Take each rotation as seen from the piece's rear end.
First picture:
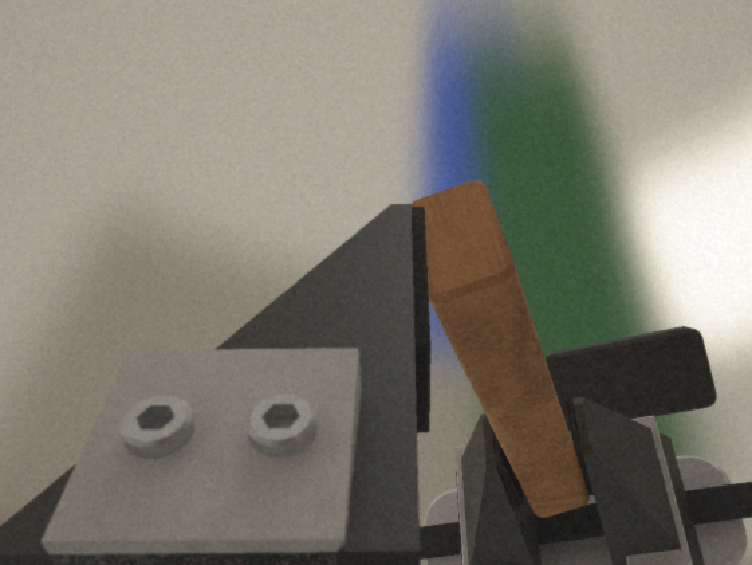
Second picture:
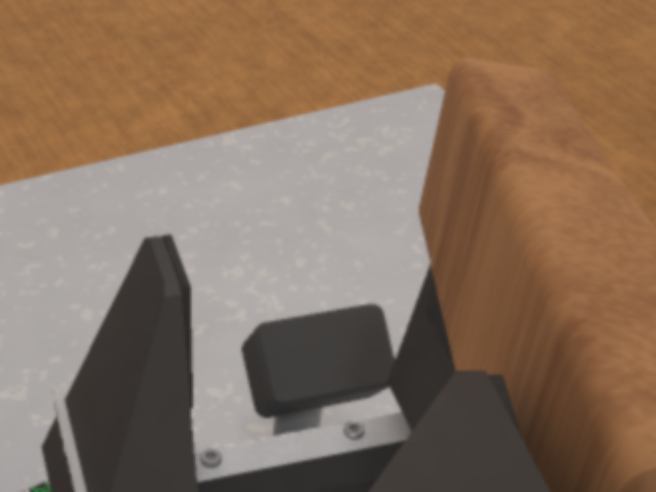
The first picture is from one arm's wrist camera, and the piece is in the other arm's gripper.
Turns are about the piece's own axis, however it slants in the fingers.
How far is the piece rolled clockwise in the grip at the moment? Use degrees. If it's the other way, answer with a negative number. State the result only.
9
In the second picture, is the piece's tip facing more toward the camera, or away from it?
Away
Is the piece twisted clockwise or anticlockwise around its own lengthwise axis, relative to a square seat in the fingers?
Clockwise
